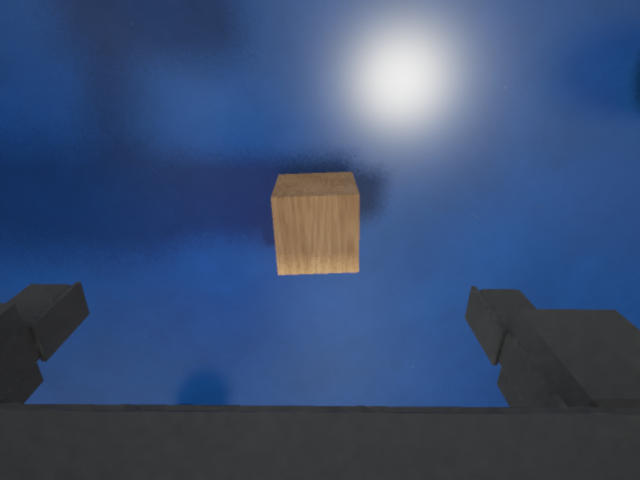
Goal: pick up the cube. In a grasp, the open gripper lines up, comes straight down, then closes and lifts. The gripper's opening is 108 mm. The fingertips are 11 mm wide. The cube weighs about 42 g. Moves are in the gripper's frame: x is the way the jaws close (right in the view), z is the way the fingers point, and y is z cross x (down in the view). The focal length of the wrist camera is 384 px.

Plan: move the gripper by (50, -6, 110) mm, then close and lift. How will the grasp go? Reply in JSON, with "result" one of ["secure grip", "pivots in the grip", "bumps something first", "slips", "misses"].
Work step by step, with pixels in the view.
Open fingertips: (288, 176) and (488, 179)
Their height above the table: 10 mm
Way in: a finger hits the cube at (282, 205).
Answer: {"result": "bumps something first"}

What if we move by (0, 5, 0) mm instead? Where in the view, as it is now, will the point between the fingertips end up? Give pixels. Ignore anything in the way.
(278, 313)
